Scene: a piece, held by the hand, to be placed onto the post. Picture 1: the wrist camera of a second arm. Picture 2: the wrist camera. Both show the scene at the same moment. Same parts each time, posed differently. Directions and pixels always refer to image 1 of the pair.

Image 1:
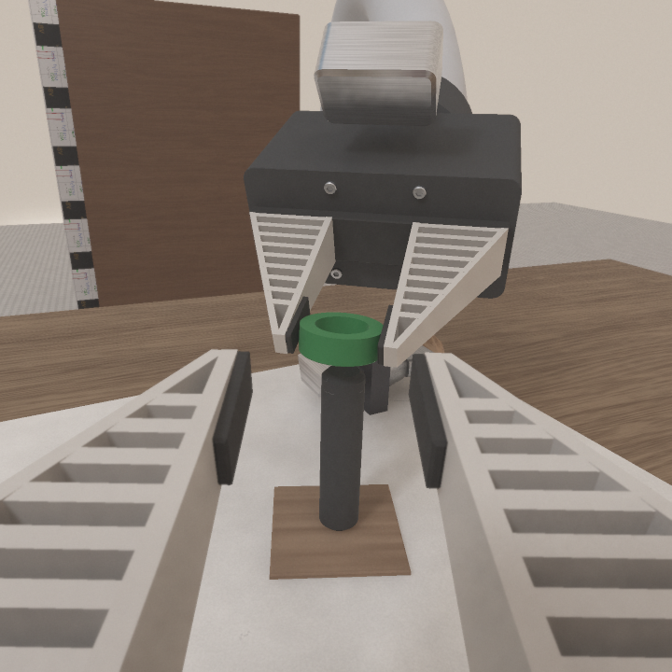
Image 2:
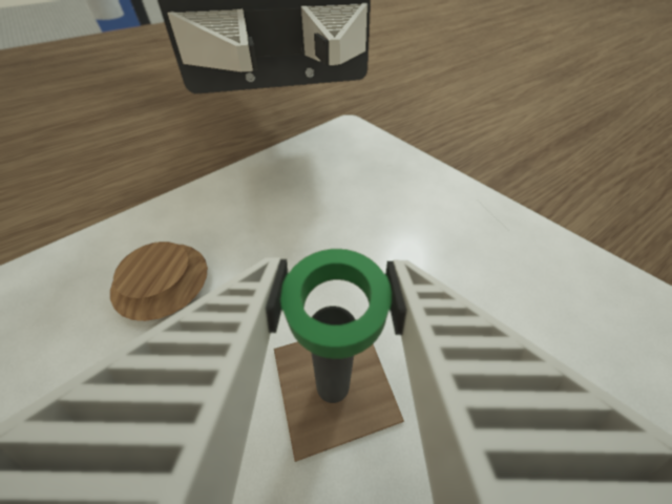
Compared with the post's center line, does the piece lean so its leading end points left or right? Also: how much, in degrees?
left, 2 degrees
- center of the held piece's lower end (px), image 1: [340, 350]
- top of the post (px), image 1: [343, 370]
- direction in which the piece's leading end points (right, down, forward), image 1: [-0.06, 0.94, 0.34]

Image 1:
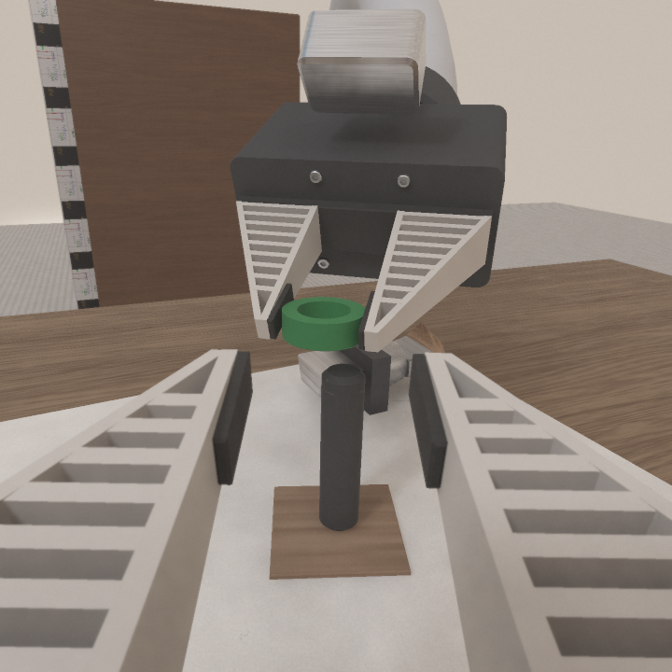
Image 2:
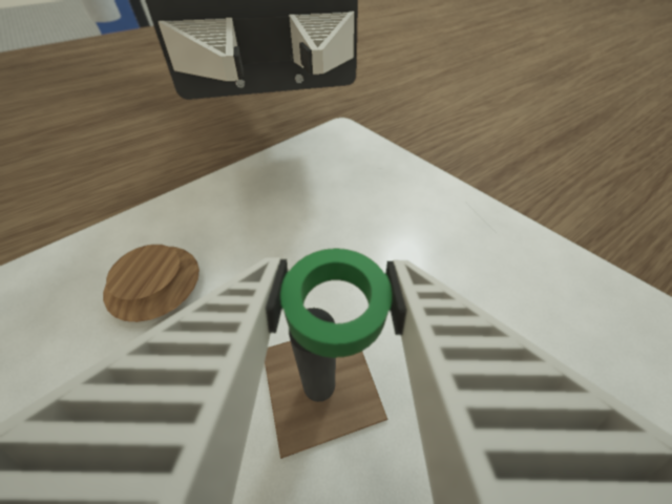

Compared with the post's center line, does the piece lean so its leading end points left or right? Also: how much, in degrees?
0 degrees
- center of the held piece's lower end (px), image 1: [323, 335]
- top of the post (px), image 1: [343, 370]
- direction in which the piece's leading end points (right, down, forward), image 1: [-0.02, 0.93, 0.37]

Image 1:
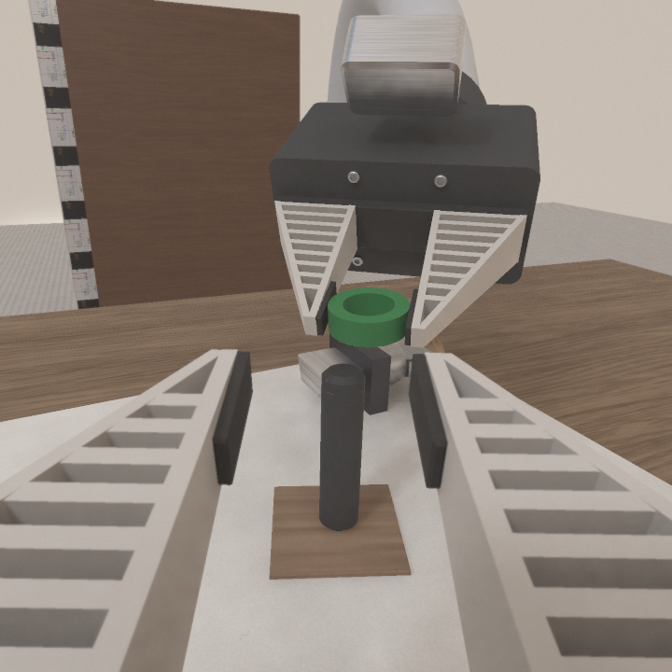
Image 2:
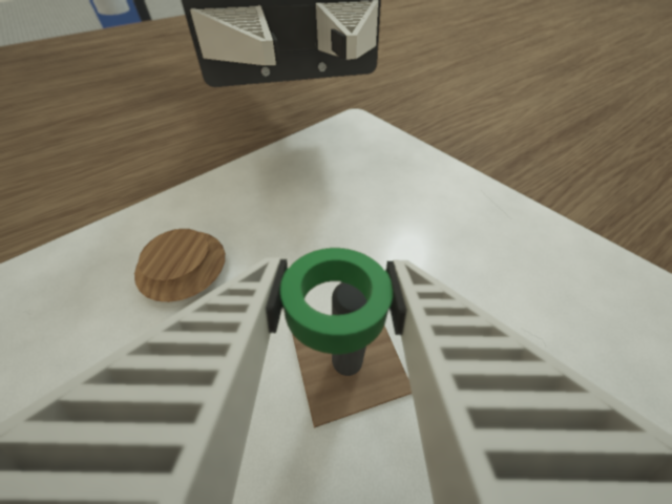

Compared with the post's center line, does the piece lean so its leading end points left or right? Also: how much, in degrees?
right, 3 degrees
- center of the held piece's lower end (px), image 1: [368, 327]
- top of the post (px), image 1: [343, 370]
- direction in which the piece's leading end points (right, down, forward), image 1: [0.03, 0.87, 0.49]

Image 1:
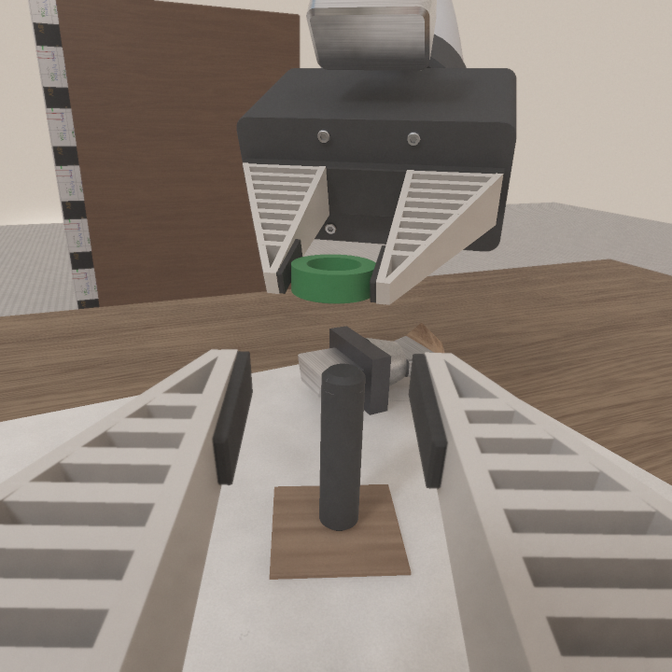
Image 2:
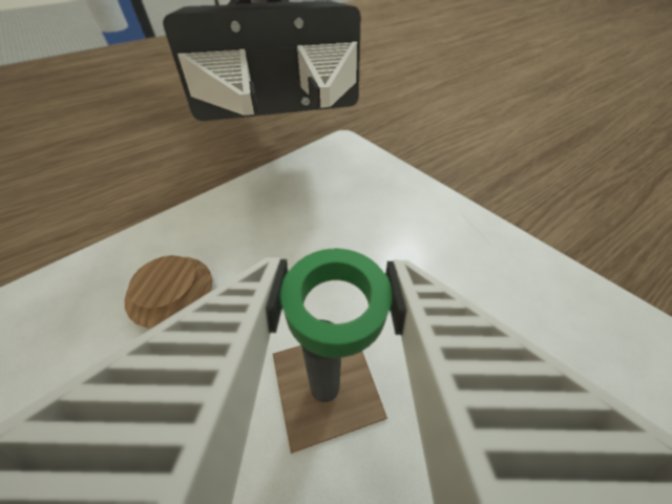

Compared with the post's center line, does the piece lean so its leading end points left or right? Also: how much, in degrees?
0 degrees
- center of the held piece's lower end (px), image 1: [333, 291]
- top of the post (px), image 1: [343, 370]
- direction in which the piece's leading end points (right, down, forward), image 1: [-0.02, 0.93, 0.37]

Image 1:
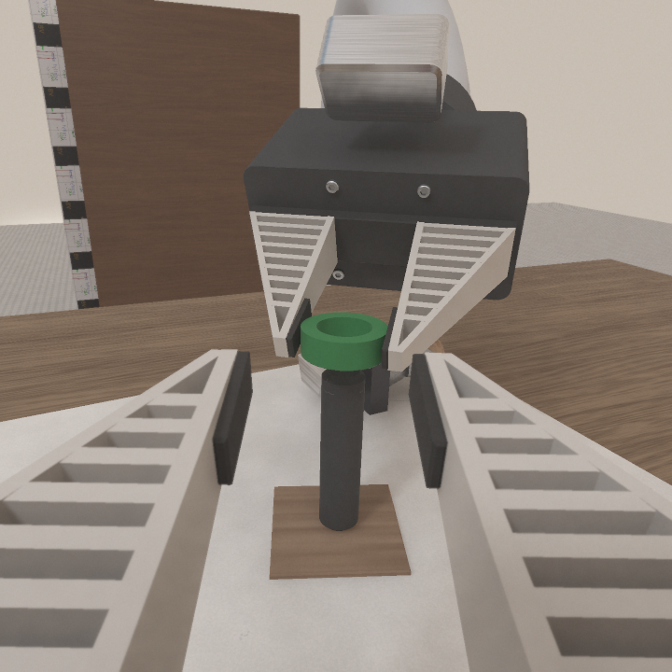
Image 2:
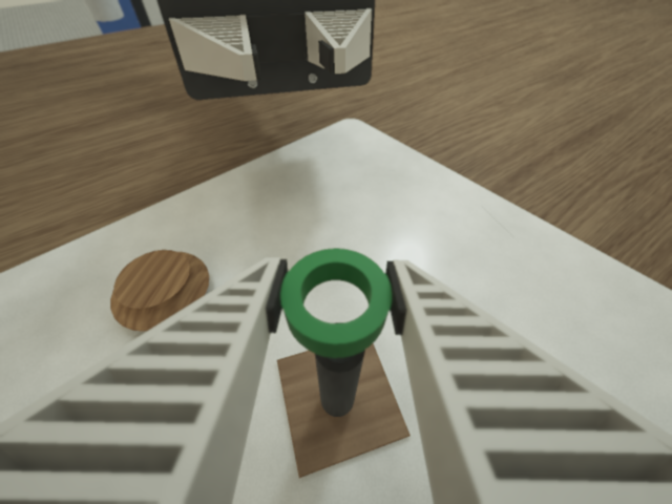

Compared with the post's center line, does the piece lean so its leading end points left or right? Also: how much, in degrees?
0 degrees
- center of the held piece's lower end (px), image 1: [343, 353]
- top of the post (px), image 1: [343, 370]
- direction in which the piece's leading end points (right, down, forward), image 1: [-0.02, 0.93, 0.37]

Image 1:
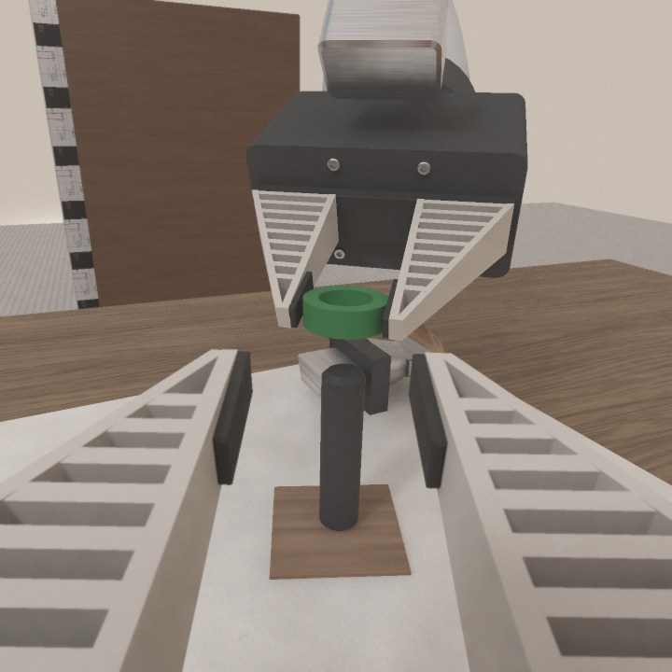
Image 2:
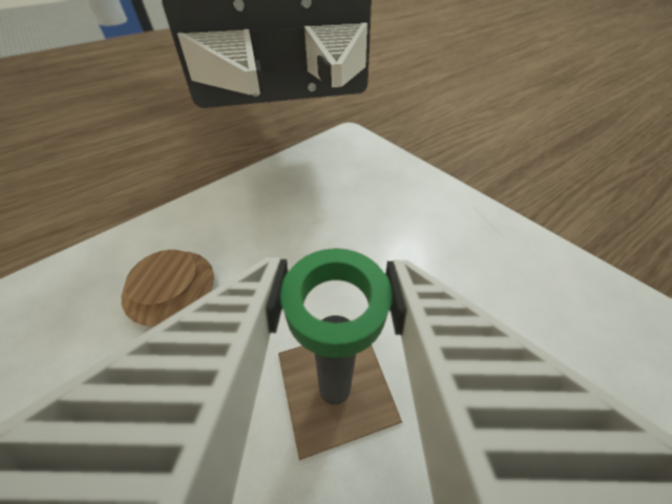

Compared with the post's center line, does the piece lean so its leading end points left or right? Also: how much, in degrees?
0 degrees
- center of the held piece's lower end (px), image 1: [345, 324]
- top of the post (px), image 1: [343, 370]
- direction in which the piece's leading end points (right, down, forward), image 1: [-0.02, 0.93, 0.37]
